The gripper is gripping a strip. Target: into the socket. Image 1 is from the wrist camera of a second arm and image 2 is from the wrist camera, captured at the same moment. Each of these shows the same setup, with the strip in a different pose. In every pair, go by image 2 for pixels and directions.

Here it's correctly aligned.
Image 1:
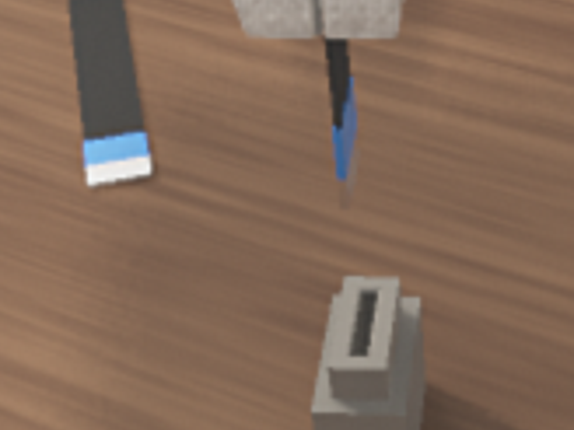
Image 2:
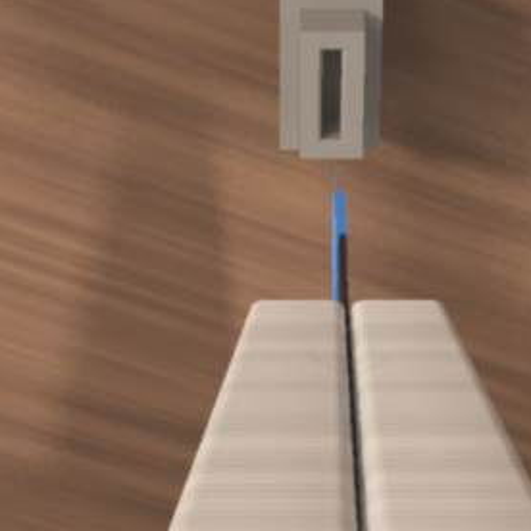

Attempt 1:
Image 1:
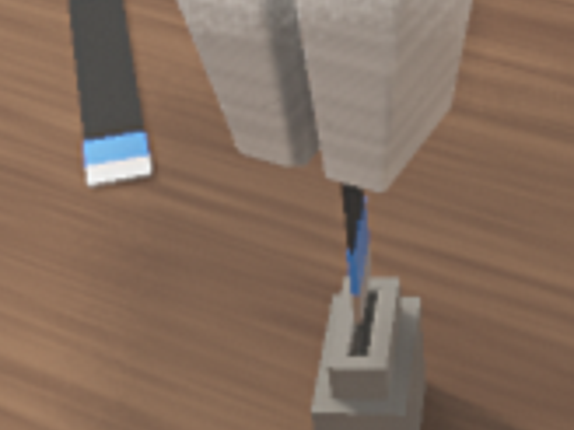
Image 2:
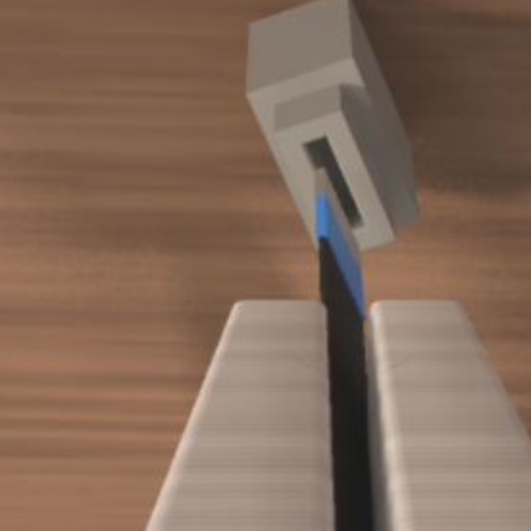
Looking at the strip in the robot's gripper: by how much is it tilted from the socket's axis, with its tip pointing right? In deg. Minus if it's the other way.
0
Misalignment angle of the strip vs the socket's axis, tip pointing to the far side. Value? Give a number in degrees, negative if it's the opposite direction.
0
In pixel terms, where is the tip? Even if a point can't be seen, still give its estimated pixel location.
[337, 209]
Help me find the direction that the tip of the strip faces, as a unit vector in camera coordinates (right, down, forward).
[0.00, -0.41, 0.91]
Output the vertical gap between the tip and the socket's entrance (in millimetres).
4

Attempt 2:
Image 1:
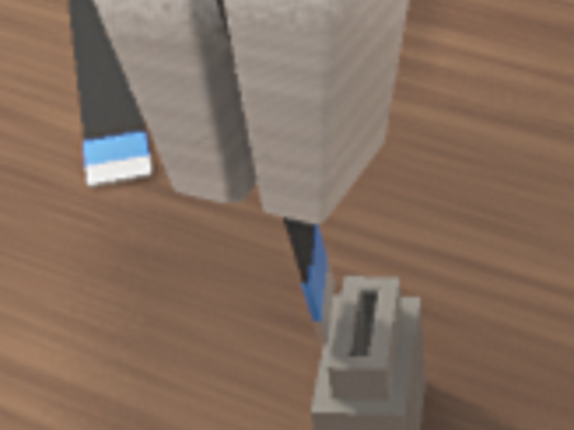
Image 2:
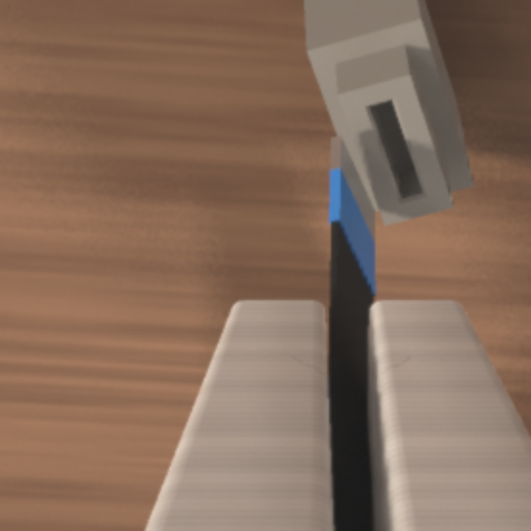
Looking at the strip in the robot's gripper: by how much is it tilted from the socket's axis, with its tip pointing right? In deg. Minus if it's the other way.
4
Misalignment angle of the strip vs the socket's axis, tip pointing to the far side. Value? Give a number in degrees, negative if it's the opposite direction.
-7
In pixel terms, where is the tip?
[353, 174]
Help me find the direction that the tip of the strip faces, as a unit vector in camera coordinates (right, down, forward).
[0.04, -0.57, 0.82]
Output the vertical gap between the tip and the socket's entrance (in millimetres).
1

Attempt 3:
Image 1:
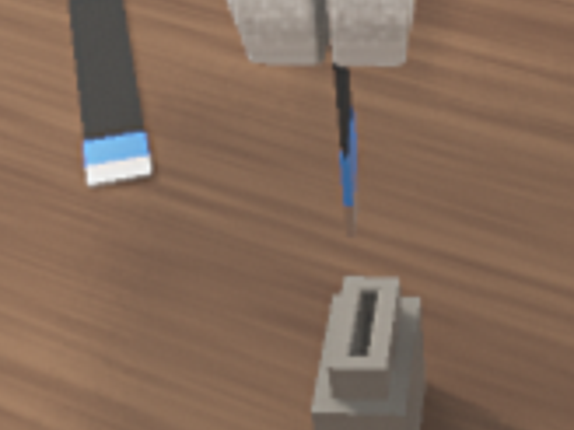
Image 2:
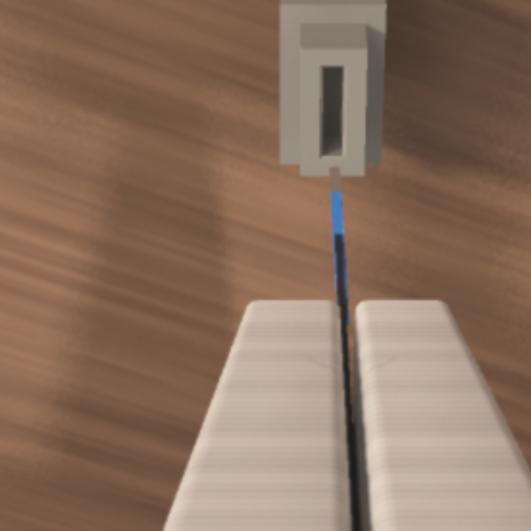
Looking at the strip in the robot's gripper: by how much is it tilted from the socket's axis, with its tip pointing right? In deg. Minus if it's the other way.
0
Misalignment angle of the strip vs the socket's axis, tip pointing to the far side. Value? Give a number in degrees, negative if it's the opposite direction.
2
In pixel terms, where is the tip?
[337, 211]
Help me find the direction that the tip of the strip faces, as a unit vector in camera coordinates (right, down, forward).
[0.00, -0.41, 0.91]
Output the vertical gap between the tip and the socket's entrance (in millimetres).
16
